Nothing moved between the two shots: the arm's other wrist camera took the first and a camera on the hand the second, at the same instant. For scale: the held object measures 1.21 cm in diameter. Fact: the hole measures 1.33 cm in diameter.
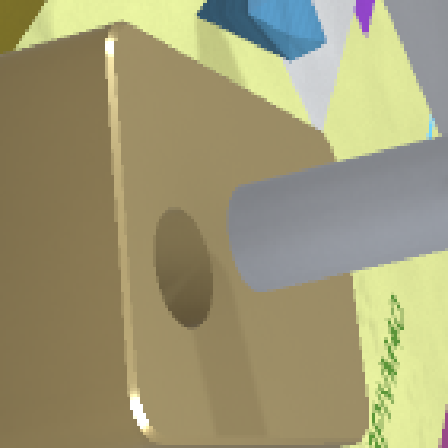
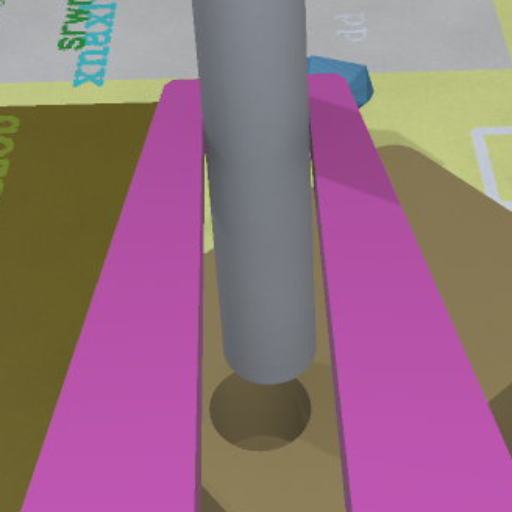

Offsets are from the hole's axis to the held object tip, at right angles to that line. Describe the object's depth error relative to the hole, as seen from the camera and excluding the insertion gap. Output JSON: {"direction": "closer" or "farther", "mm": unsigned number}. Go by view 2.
{"direction": "farther", "mm": 4.2}
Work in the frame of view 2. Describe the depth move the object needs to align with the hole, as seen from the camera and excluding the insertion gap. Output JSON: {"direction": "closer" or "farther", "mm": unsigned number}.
{"direction": "closer", "mm": 4.2}
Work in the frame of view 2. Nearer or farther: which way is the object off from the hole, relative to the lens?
Farther
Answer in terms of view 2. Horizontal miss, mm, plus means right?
1.6 mm
